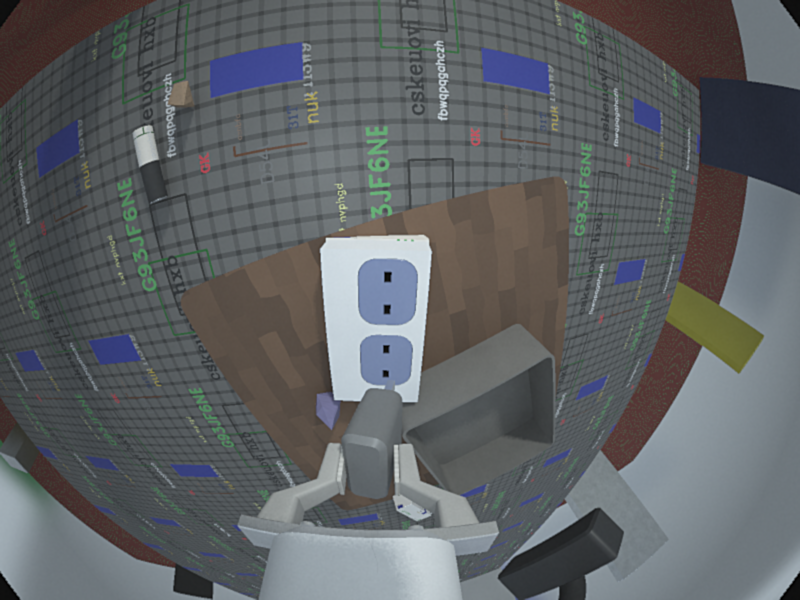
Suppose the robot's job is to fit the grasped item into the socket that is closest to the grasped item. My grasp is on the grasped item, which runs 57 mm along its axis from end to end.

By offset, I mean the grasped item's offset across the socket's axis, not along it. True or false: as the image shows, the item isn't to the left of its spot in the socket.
True

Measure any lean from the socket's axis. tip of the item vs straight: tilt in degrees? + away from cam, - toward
+8.0°

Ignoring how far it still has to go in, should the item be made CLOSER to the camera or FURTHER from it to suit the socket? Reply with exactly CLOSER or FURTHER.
FURTHER

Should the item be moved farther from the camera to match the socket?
Yes

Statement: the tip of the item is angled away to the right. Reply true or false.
true

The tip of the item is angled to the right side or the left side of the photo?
It is angled to the right side.

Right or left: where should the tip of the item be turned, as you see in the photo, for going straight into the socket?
left
